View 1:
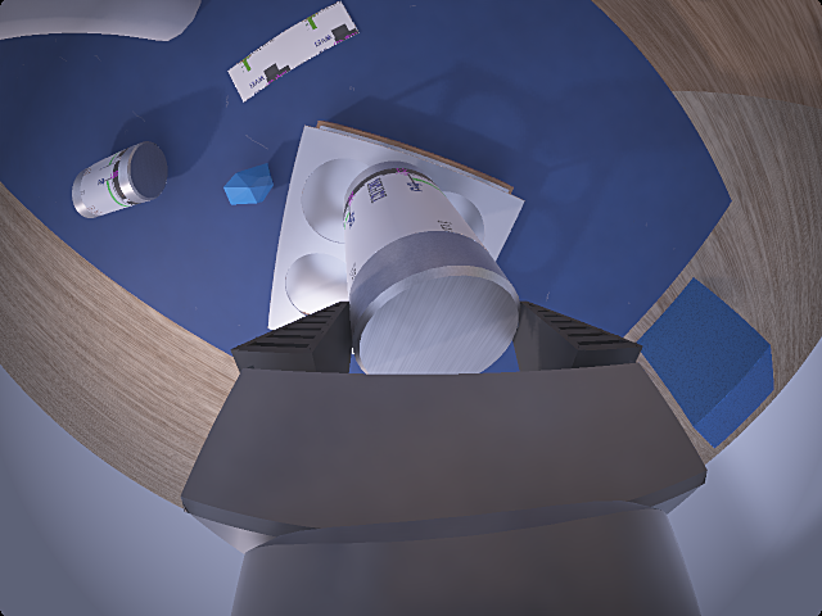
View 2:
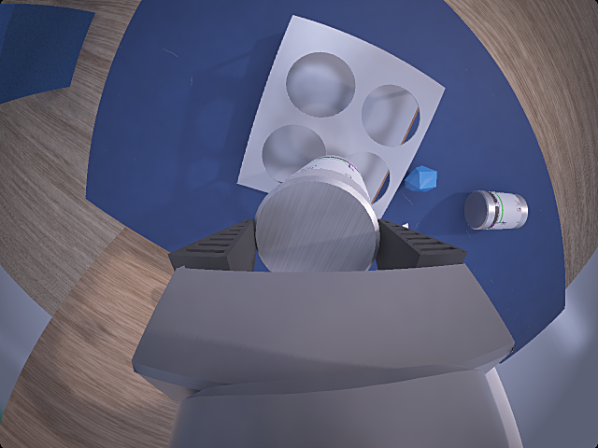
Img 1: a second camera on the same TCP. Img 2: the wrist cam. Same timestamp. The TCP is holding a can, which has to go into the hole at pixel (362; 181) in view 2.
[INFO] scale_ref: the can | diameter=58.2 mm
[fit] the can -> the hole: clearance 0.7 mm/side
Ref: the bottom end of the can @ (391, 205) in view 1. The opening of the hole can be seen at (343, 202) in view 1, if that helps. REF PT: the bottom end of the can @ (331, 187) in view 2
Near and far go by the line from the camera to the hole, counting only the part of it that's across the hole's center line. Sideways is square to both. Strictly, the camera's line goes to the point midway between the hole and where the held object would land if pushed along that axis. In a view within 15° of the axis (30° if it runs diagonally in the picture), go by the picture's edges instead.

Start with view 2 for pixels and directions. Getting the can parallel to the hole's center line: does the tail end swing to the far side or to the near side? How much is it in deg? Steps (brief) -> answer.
Leading end at (331, 187)
50 mm back along its center line: (326, 202)
If it were straight, that would be at (339, 215)
The difference has a component of 15.6 px to the near side
At about 1.27 px/mm, that's 15.6 / 1.27 = 12.3 mm
Its tail end leans asin(12.3 / 50) = 14° that way, so its leading end points to the far side
Answer: Far side, 14 deg
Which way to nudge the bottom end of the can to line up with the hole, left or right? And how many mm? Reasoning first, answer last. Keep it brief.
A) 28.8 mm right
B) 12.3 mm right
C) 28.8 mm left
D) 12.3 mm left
Leading end at (331, 187), hole at (362, 181)
Gap along the axis ≈ 17.0 mm
Pushed straight in, it lands at (328, 180)
Its miss has a component of 29.4 px left
Scale that way ≈ 1.02 px/mm
Offset = 29.4 / 1.02 = 28.8 mm
Answer: A
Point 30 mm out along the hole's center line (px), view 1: (333, 213)
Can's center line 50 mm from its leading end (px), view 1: (406, 246)
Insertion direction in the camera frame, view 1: [0.00, -0.53, 0.85]
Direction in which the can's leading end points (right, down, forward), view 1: [-0.20, -0.65, 0.73]
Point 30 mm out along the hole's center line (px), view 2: (370, 193)
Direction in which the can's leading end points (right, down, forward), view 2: [0.20, -0.36, 0.91]
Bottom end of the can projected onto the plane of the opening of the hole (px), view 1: (392, 200)
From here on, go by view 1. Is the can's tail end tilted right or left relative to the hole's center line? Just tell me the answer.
Right
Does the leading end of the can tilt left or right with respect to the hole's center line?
Left
